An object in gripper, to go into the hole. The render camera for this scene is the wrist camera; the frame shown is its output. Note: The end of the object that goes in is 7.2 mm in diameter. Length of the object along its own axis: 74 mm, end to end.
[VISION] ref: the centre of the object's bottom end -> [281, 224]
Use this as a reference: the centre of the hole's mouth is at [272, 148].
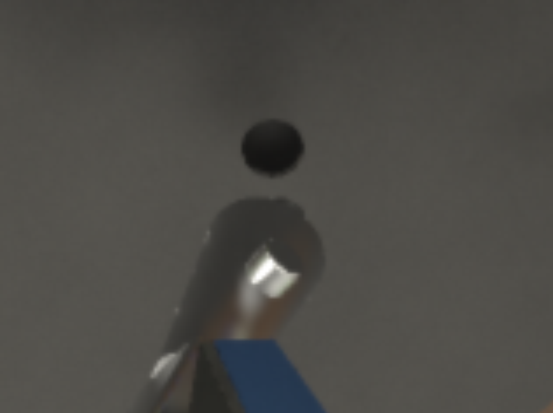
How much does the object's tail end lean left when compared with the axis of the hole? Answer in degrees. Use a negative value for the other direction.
18
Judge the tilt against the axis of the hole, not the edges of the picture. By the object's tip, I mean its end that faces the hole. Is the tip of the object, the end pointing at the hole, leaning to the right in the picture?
Yes
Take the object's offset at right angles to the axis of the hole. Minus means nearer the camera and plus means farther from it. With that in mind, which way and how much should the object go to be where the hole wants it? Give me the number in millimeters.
-1 mm
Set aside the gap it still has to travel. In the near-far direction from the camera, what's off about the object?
It's too far from the camera.
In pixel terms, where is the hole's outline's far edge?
[277, 177]
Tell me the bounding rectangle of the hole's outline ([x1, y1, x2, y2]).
[241, 119, 304, 177]
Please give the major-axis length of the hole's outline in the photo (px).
63 px
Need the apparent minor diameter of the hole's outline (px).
58 px
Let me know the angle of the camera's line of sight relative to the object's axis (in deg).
30 degrees
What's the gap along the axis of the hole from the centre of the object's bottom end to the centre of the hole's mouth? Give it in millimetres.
18 mm
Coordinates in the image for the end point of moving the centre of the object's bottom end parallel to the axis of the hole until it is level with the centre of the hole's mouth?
[270, 160]
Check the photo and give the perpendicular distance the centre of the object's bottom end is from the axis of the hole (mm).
2 mm
